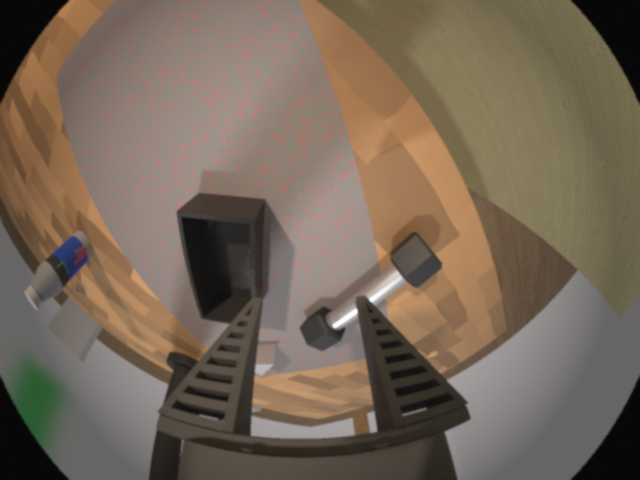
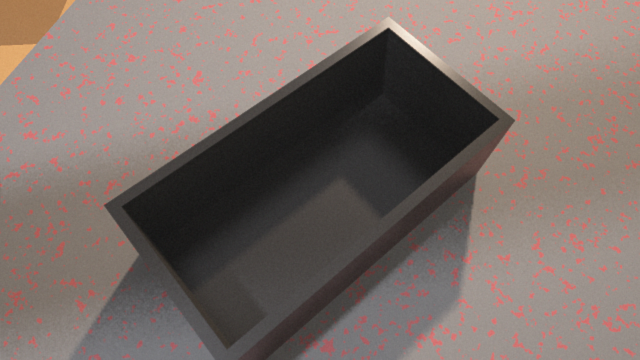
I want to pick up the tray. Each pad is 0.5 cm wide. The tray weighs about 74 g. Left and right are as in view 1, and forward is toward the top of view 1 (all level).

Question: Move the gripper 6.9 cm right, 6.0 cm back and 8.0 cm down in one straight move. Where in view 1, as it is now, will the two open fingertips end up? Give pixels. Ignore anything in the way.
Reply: (358, 278) and (401, 276)

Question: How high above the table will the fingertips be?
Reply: 2.6 cm

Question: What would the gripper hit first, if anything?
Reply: The dumbbell

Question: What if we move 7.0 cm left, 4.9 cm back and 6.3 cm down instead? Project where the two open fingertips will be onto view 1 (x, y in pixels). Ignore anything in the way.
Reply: (207, 284) and (254, 286)

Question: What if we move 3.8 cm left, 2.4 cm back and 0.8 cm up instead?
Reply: (205, 336) and (282, 342)

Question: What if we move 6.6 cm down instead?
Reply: (276, 233) and (338, 232)

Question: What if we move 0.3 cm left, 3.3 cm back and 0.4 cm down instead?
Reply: (269, 333) and (344, 332)
